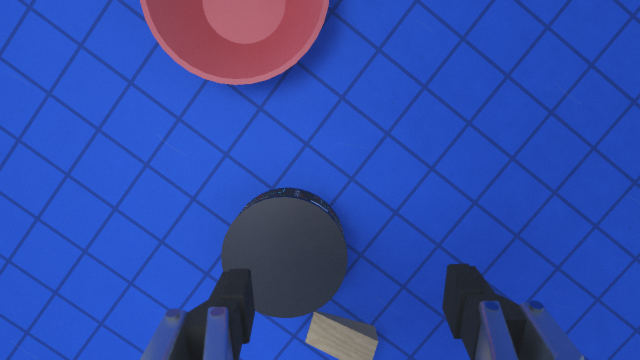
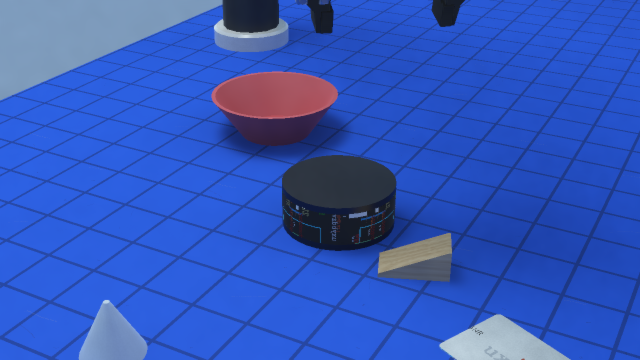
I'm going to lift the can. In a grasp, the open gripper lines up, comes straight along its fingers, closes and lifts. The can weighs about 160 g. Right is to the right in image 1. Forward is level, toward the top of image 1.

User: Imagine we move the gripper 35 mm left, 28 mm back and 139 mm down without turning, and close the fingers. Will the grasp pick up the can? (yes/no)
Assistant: no

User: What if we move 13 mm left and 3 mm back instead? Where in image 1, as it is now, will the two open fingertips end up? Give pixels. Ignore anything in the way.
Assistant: [220, 297] and [411, 293]
